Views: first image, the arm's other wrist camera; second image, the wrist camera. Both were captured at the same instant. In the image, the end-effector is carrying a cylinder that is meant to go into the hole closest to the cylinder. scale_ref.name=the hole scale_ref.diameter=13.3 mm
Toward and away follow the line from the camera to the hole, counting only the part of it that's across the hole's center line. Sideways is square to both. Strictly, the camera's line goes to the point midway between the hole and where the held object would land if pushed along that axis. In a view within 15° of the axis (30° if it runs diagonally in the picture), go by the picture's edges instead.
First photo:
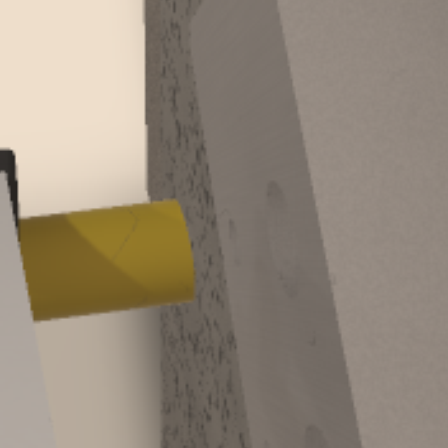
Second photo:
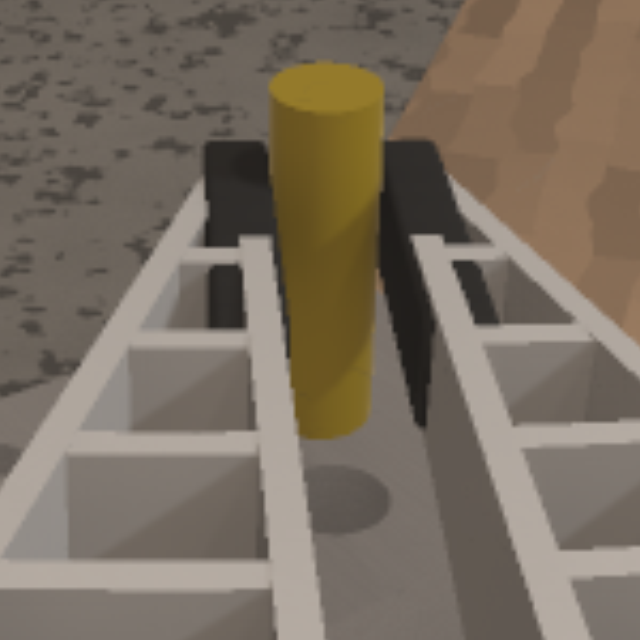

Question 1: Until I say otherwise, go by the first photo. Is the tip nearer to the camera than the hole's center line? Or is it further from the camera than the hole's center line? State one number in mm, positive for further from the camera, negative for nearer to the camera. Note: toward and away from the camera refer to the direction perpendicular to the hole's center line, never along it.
3.3
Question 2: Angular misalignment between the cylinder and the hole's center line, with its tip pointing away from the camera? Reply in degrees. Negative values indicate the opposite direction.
1.3
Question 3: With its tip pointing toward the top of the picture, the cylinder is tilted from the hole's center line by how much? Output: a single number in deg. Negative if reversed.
1.8
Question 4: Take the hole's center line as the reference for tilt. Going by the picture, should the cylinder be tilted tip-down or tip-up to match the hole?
tip-down
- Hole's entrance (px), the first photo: (281, 238)
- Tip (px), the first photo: (182, 249)
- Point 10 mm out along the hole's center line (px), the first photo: (197, 246)
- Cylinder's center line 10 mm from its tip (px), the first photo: (101, 259)
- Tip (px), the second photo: (318, 408)
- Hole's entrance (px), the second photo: (334, 498)
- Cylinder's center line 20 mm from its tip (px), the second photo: (323, 260)
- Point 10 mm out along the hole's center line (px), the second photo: (337, 430)
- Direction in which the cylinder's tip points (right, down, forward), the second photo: [0.02, 0.92, 0.39]
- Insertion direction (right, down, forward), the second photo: [0.01, 0.94, 0.35]
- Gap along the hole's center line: 11.4 mm
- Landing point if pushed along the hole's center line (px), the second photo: (315, 485)
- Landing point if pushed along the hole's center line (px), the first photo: (275, 241)
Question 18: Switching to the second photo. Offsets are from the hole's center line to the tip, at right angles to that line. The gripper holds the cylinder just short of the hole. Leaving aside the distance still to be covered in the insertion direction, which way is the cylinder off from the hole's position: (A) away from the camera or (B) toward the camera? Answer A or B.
A
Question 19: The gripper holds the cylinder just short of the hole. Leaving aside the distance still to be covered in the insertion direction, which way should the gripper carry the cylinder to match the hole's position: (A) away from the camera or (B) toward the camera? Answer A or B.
B
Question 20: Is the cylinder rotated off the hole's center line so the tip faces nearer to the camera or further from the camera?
Further
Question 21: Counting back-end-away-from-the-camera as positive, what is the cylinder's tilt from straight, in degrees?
-2.2 degrees
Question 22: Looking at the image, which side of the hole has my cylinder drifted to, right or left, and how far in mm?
Left, 2.3 mm
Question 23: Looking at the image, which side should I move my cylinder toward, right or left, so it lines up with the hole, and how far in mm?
Right, 2.3 mm
